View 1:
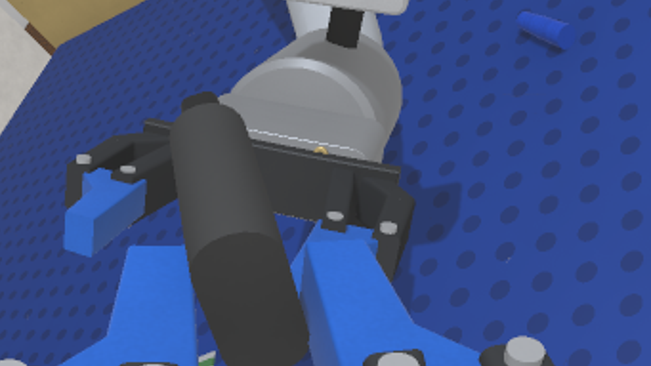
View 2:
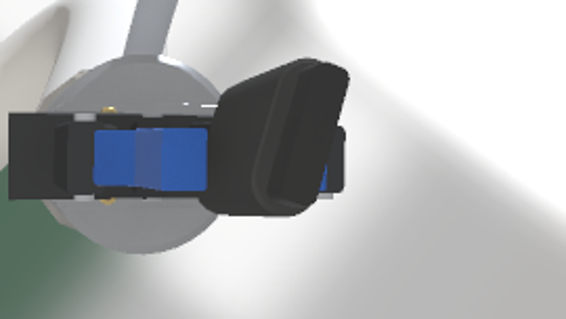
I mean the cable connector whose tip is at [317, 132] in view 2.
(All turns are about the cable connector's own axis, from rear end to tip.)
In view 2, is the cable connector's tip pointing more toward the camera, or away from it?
toward
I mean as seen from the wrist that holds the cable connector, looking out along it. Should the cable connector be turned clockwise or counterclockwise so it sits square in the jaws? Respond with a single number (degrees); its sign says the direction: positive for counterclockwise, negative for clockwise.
-17.2
